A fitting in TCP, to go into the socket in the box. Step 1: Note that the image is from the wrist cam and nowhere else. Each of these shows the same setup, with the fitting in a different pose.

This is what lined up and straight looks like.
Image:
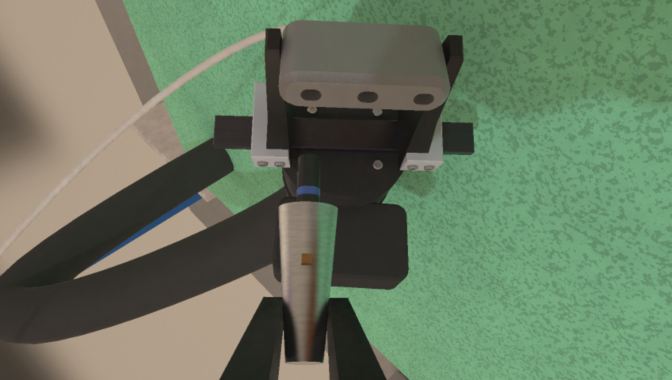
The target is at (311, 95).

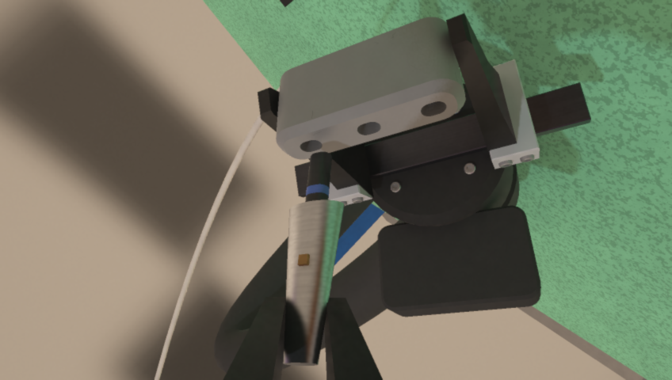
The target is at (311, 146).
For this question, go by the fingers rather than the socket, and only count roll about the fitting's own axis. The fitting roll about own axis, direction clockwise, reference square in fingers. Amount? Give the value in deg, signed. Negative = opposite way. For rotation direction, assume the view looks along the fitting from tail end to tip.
-28

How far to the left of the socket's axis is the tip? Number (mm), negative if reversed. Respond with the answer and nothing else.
-2.9

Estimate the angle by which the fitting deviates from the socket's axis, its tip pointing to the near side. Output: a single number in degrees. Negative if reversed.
2

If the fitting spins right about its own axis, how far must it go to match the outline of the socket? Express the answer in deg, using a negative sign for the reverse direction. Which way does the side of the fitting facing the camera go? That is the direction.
0

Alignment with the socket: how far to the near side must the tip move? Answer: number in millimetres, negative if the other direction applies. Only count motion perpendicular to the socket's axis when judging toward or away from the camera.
-1.3
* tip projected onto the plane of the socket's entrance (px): (321, 143)
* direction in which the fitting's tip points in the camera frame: [0.07, -0.87, 0.48]

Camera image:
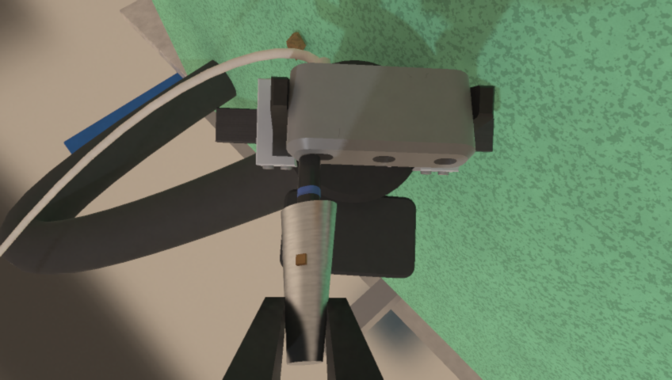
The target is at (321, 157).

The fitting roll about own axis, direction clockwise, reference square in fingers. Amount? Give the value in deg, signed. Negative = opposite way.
-24

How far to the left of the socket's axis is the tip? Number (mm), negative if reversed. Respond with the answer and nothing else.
3.4

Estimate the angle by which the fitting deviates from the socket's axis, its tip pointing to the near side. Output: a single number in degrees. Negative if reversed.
-14

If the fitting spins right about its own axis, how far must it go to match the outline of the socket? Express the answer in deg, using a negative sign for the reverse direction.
24

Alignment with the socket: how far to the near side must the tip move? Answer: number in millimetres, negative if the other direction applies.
-0.3
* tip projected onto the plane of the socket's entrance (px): (309, 156)
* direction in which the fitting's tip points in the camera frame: [-0.01, -0.86, 0.51]

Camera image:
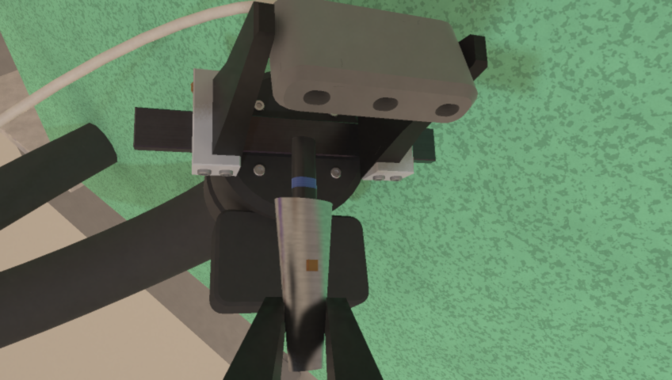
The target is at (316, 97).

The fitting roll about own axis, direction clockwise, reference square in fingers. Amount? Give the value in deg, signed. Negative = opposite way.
29

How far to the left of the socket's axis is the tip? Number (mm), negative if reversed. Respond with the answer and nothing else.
4.7

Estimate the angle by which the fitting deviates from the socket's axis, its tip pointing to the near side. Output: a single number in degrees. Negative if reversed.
15

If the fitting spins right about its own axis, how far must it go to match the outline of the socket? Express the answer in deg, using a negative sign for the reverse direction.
-15

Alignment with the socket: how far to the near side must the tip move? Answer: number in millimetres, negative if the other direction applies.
11.0
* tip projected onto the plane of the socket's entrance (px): (302, 129)
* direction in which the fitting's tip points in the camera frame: [-0.03, -0.97, 0.23]

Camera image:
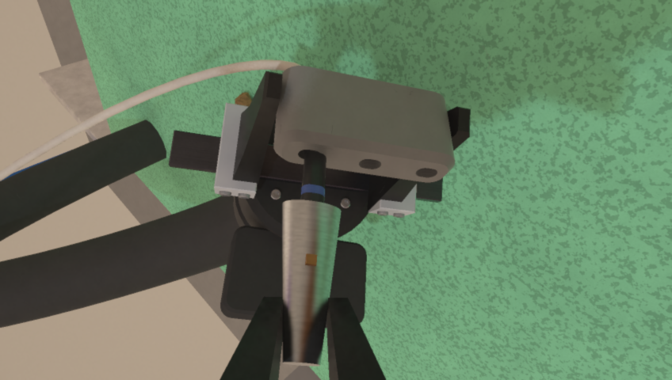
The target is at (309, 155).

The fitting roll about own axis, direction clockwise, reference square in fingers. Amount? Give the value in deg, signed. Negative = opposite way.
11

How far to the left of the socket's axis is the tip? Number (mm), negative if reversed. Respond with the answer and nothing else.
-1.6

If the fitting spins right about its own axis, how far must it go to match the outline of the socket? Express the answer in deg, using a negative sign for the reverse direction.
0

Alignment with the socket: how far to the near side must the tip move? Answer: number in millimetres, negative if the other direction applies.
0.4
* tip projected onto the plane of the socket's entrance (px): (315, 155)
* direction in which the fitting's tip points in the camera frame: [0.04, -0.87, 0.49]

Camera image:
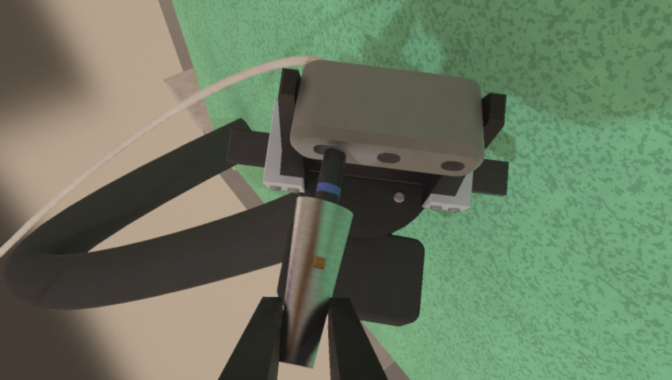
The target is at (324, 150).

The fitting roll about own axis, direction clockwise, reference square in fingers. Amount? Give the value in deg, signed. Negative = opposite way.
20

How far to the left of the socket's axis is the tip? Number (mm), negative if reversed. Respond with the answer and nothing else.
-3.0

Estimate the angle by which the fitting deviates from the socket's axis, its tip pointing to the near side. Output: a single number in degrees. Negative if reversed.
2

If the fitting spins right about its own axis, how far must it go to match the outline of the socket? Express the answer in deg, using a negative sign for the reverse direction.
-20

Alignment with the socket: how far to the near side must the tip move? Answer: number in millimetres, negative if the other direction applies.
-1.1
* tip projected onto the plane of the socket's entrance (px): (336, 149)
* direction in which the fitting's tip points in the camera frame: [0.17, -0.89, 0.42]

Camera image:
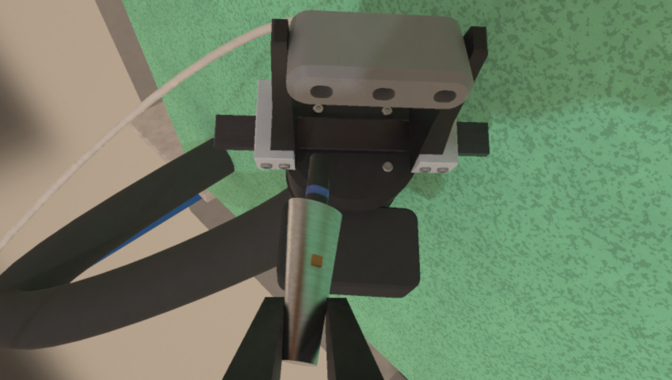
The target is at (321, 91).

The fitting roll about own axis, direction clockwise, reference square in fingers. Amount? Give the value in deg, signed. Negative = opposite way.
28

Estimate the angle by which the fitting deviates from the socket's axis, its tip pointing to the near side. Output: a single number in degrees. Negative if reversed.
0

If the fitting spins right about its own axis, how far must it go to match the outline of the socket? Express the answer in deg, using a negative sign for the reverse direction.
-28

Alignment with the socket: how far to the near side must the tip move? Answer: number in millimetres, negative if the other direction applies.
8.9
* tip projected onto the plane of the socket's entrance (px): (321, 113)
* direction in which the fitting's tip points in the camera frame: [0.07, -0.86, 0.51]

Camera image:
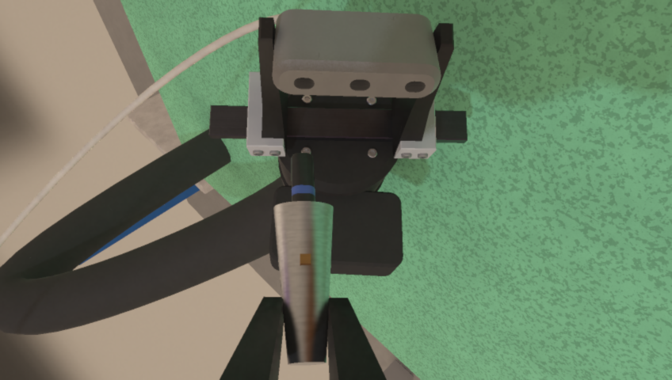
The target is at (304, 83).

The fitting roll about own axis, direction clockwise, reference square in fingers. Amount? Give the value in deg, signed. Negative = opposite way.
2

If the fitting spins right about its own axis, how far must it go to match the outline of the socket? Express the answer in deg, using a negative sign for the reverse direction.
-2

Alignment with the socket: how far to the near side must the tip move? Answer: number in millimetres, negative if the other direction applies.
-1.2
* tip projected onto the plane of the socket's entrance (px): (304, 80)
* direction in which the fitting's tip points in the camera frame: [-0.05, -0.87, 0.50]
